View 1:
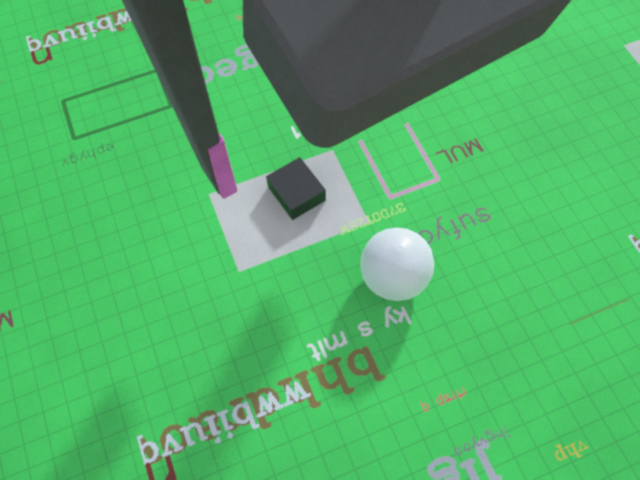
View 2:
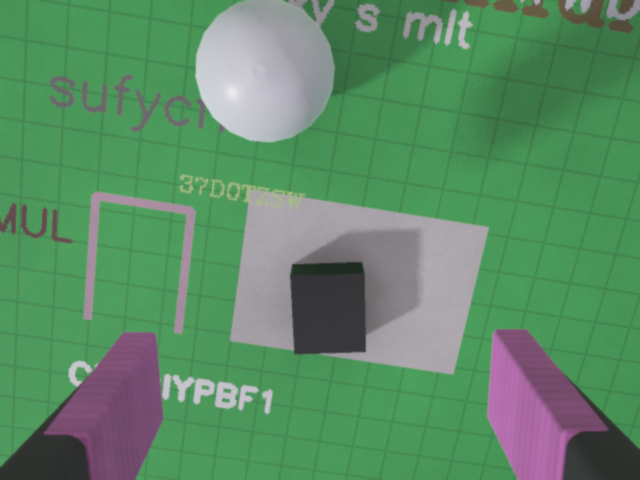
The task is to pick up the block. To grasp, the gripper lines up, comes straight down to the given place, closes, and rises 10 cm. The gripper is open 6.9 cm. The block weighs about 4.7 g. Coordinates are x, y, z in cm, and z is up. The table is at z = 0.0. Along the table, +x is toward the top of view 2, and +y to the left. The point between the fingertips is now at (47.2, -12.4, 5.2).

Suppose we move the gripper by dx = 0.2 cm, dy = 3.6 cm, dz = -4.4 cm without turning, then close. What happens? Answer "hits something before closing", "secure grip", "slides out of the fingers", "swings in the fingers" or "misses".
hits something before closing

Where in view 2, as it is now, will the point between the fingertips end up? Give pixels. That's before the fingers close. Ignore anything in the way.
(194, 294)
